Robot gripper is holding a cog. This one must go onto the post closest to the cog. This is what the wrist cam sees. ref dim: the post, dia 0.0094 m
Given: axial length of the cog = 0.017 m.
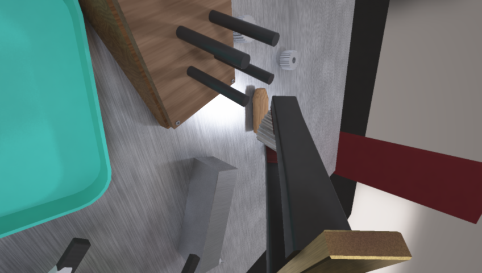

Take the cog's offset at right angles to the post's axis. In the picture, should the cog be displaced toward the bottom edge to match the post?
No
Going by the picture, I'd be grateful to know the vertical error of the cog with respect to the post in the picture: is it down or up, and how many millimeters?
Down, 5.6 mm
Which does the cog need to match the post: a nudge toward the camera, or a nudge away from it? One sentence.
It needs a nudge toward the camera.
